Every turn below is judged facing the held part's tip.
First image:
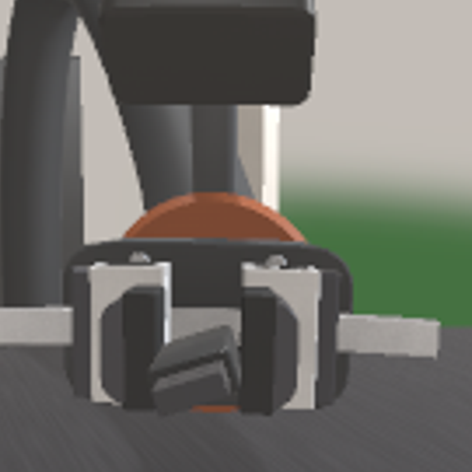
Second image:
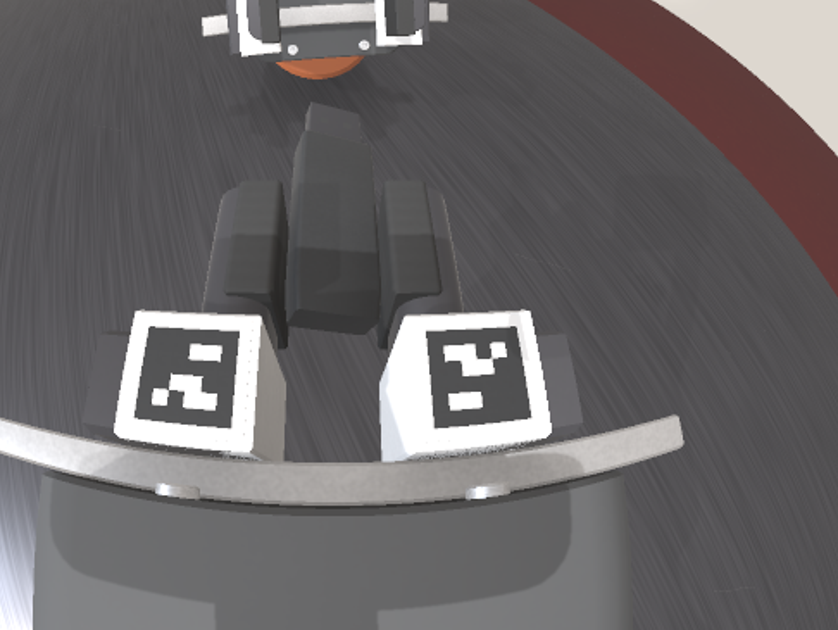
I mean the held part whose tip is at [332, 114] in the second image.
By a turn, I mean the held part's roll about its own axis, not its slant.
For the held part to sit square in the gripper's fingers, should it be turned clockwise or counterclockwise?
Clockwise
